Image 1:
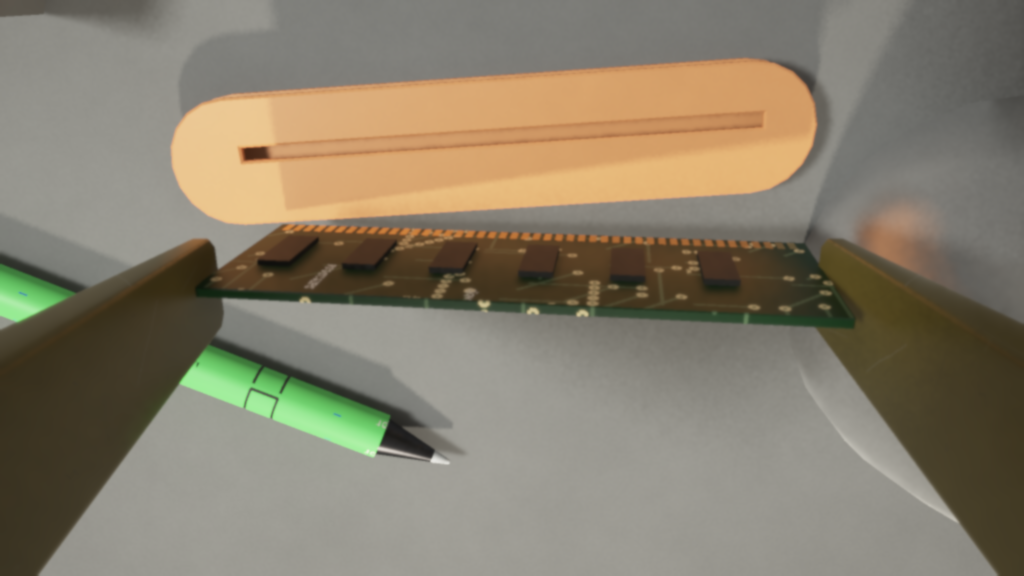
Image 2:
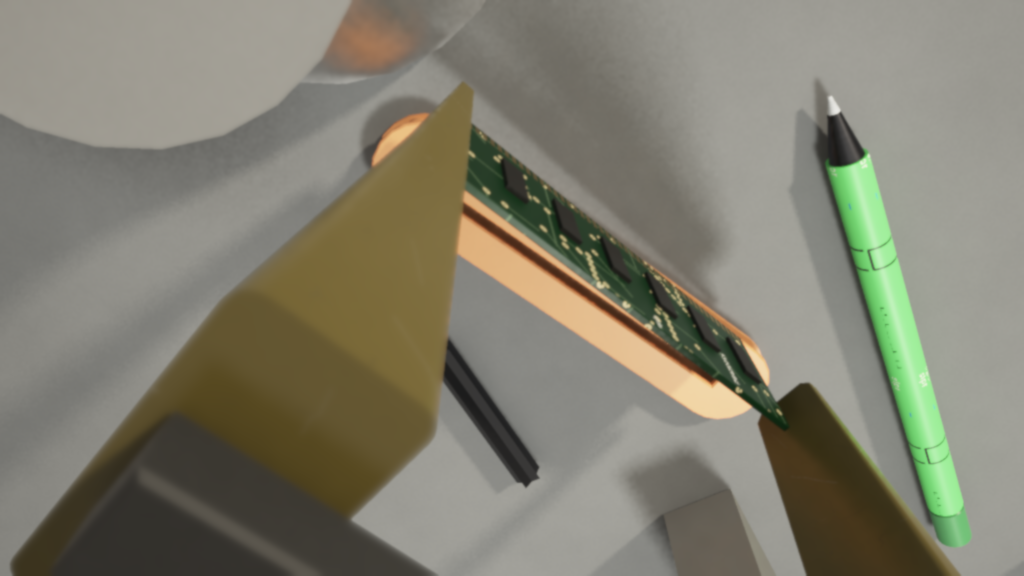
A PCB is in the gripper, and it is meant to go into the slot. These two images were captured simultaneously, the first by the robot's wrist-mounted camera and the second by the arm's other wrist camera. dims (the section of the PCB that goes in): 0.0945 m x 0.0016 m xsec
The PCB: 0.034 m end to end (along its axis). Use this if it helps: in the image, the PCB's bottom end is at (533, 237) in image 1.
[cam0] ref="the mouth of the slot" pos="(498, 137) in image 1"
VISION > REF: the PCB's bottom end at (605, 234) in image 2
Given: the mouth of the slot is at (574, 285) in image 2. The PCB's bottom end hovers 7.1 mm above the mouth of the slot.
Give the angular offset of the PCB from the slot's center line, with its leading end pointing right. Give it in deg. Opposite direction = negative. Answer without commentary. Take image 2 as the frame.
-4

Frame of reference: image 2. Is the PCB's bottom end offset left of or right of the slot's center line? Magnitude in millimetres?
right, 9.6 mm

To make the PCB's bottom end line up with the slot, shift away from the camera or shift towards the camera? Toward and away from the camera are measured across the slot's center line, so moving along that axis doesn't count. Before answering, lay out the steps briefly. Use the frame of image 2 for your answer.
Leading end at (605, 234), slot at (574, 285)
Gap along the axis ≈ 7.1 mm
Pushed straight in, it lands at (602, 221)
Its miss has a component of 56.5 px towards the camera
Scale that way ≈ 3.76 px/mm
Offset = 56.5 / 3.76 = 15.0 mm
Final answer: away

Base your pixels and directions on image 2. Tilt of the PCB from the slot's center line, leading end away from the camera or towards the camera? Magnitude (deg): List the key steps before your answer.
If it were straight, the PCB would be seen about 25° from end-on
It's seen about 30° from end-on
Its back end leans 30 - 25 = 5° away from the camera, so its leading end points towards the camera
Final answer: towards, 5°

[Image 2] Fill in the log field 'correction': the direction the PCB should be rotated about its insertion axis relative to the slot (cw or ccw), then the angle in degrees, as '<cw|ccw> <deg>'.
ccw 4
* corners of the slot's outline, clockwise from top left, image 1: (247, 147), (756, 113), (755, 128), (250, 161)
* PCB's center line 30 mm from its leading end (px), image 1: (511, 297)
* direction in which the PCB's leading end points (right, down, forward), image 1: [0.13, -0.35, 0.93]
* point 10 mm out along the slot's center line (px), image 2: (577, 305)
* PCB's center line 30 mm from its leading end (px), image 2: (633, 304)
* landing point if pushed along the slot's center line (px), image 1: (534, 225)

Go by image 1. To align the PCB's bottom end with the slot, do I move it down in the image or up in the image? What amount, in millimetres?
up, 16.6 mm

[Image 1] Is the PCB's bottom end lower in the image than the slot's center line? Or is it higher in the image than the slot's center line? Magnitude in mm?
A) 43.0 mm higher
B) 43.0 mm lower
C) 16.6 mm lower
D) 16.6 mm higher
C

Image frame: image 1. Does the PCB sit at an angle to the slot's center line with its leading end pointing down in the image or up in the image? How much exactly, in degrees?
0°
